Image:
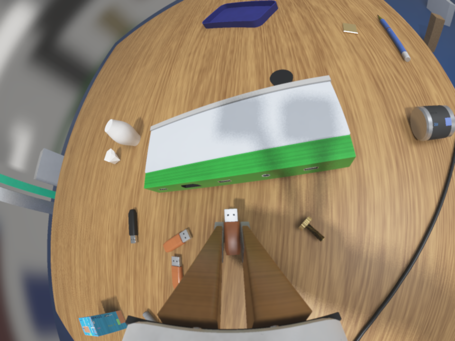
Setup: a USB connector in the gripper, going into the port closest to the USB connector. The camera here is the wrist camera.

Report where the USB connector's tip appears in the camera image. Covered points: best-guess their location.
(230, 209)
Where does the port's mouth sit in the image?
(224, 181)
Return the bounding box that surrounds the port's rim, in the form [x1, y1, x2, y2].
[218, 179, 231, 182]
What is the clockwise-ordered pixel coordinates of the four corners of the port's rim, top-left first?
(218, 181), (229, 179), (231, 181), (220, 182)
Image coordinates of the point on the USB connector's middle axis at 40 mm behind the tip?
(232, 251)
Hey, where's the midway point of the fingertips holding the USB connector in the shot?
(231, 229)
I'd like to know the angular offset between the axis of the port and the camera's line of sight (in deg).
75°
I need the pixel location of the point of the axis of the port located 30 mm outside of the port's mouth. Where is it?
(225, 211)
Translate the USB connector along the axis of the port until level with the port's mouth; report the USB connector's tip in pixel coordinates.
(229, 180)
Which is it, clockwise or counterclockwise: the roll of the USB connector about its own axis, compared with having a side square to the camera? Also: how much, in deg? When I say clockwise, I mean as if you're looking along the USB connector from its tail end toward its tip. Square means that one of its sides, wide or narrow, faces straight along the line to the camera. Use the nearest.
Unclear from this view: somewhere between 16° clockwise and 20° counterclockwise. A closer look or another angle would help.
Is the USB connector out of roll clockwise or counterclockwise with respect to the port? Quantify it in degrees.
Unclear from this view: probably between 46° clockwise and 10° clockwise. A closer look or another angle would help.
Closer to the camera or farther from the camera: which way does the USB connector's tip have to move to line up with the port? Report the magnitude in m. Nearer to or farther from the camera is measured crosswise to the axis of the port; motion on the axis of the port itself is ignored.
Can't tell exactly from this view: somewhere between 0.0010 m closer and 0.0160 m farther. I'd look again from closer, or from another side.
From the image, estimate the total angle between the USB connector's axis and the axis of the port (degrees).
2°
